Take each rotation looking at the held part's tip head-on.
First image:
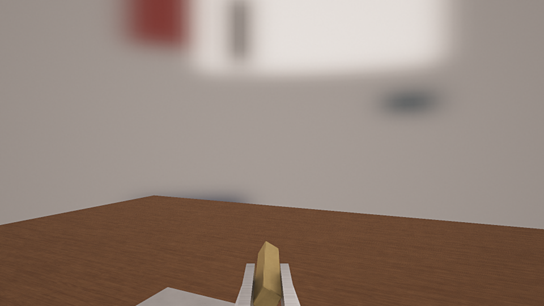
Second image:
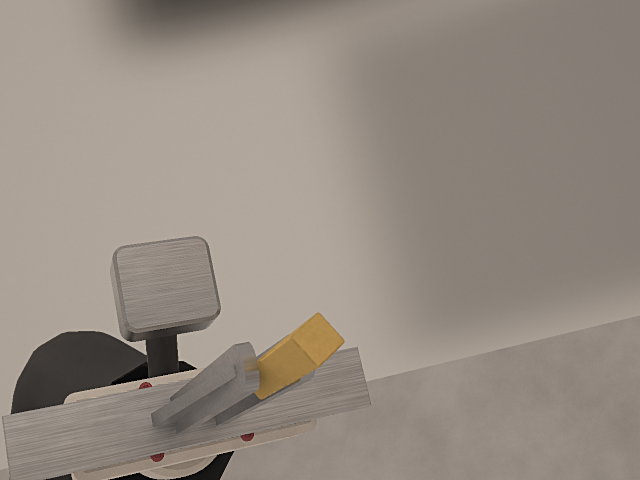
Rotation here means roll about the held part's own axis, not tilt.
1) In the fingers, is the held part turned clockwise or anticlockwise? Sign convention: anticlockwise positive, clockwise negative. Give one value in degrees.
+31
